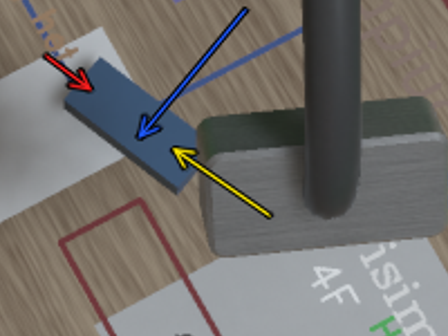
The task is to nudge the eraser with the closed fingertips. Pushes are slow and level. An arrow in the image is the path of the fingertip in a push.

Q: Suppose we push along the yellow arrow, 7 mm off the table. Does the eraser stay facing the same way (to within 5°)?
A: Yes.
